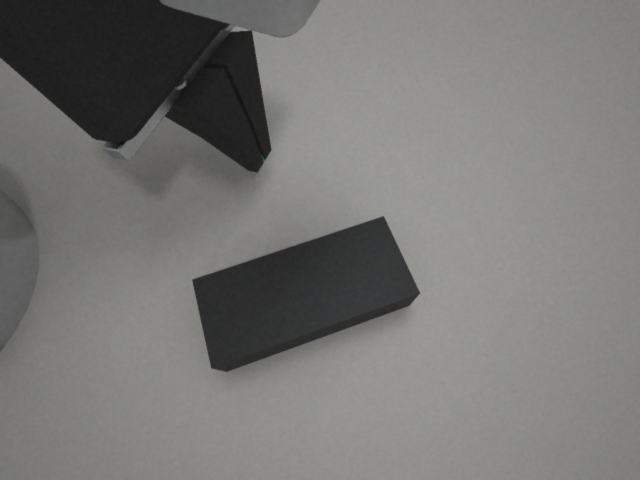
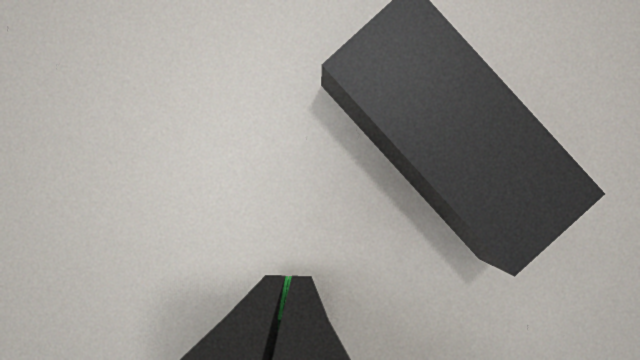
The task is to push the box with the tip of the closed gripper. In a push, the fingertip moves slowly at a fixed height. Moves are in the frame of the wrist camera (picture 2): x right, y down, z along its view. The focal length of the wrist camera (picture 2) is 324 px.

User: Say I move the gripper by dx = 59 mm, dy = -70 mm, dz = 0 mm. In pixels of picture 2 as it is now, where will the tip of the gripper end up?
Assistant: (452, 86)

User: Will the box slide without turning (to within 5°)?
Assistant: No

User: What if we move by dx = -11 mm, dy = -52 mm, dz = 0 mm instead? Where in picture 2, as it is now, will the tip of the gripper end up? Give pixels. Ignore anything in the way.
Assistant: (258, 137)

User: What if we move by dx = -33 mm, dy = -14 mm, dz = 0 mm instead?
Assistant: (197, 243)

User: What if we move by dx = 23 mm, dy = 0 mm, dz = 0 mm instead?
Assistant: (353, 281)
